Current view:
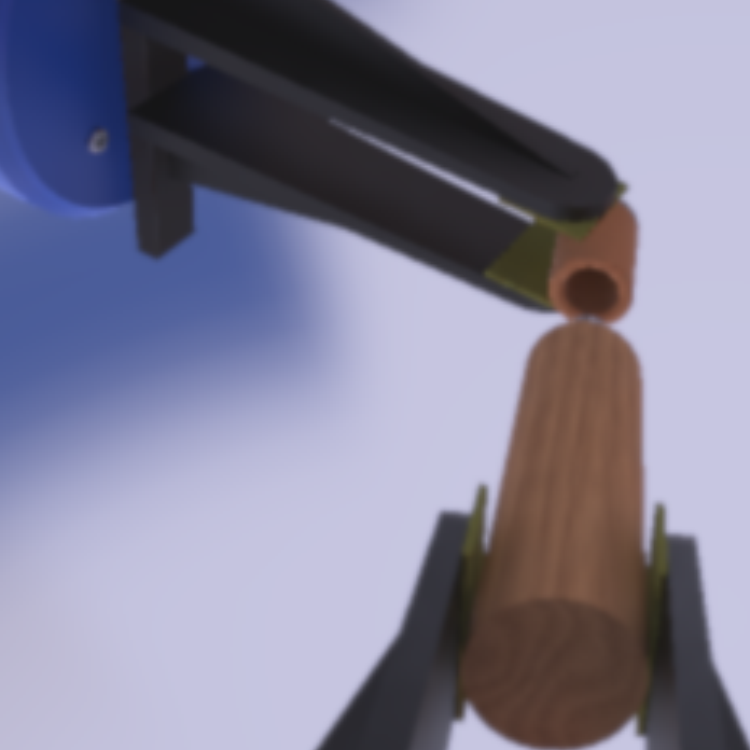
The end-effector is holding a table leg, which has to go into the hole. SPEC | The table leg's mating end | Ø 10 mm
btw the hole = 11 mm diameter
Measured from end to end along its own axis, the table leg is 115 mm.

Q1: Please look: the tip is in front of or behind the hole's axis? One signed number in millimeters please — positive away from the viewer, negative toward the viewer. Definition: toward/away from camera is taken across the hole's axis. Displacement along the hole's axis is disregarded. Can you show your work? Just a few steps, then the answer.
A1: Tip at [587, 340], hole at [591, 294]
Gap along the axis ≈ 11.3 mm
Pushed straight in, it lands at [591, 304]
Its miss has a component of 10.0 px away from the viewer
Scale that way ≈ 4.29 px/mm
Offset = 10.0 / 4.29 = 2.3 mm
=> 2.3
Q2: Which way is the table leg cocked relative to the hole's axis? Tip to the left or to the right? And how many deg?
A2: 0 deg
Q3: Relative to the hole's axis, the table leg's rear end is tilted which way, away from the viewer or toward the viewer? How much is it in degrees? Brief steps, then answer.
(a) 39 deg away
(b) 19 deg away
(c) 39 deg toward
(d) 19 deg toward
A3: If it were straight, the table leg would be seen about 38° from end-on
It's seen about 19° from end-on
Its rear end leans 38 - 19 = 19° toward the viewer, so its tip points away from the viewer
=> d
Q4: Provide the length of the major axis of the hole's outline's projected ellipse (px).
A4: 57 px
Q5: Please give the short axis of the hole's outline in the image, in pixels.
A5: 47 px
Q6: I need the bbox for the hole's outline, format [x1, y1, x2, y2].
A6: [562, 270, 619, 317]
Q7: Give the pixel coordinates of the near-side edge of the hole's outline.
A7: [594, 270]
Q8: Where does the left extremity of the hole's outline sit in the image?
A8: [563, 289]
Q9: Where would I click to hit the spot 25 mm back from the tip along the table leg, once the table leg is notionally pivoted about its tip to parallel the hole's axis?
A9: [576, 427]
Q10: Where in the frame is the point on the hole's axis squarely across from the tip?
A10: [586, 329]
